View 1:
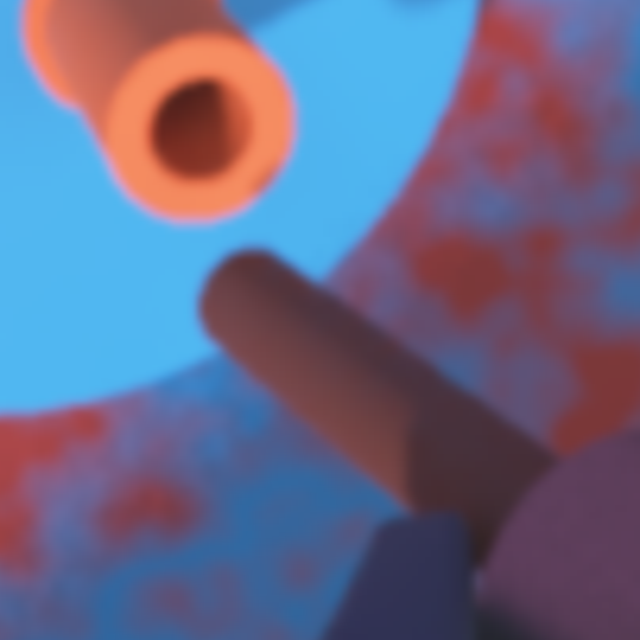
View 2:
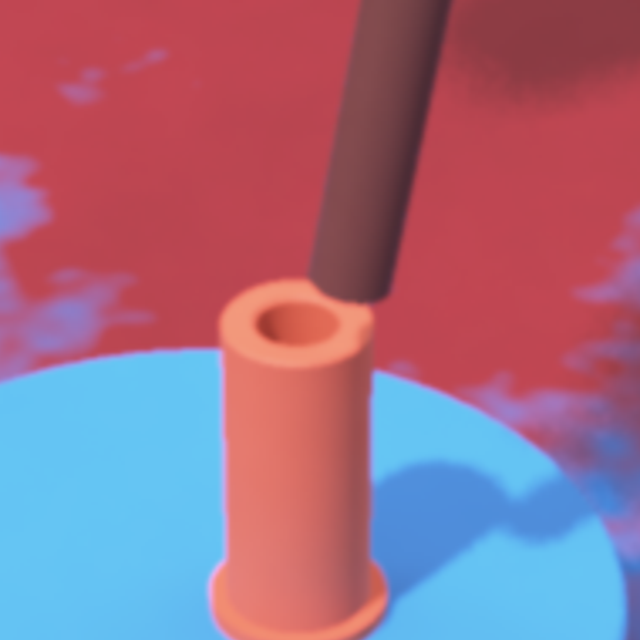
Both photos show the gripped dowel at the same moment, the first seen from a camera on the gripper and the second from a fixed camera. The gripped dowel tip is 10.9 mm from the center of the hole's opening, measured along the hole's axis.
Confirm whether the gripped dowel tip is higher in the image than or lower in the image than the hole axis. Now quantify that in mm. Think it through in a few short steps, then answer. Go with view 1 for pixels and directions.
Tip at (242, 296), hole at (203, 130)
Gap along the axis ≈ 10.9 mm
Pushed straight in, it lands at (215, 251)
Its miss has a component of 121.9 px toward the bottom of the picture
Scale that way ≈ 10.52 px/mm
Offset = 121.9 / 10.52 = 11.6 mm
=> 11.6 mm lower
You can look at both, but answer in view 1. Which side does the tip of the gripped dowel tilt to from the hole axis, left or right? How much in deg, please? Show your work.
Tip at (242, 296)
50 mm back along its center line: (560, 545)
If it were straight, that would be at (424, 587)
The difference has a component of 143.1 px right
At about 14.51 px/mm, that's 143.1 / 14.51 = 9.9 mm
Its back end leans asin(9.9 / 50) = 11° that way, so its tip points left
=> 11 deg left
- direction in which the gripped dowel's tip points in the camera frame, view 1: [-0.50, -0.15, 0.85]
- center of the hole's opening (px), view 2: (297, 320)
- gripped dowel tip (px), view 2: (348, 287)
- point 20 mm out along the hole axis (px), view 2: (296, 166)
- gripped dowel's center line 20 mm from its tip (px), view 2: (382, 119)
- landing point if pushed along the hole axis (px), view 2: (347, 371)
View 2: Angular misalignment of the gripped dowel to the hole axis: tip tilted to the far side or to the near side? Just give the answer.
near side
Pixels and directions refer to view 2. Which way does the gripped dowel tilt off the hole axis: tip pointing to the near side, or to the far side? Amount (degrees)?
6 deg to the near side
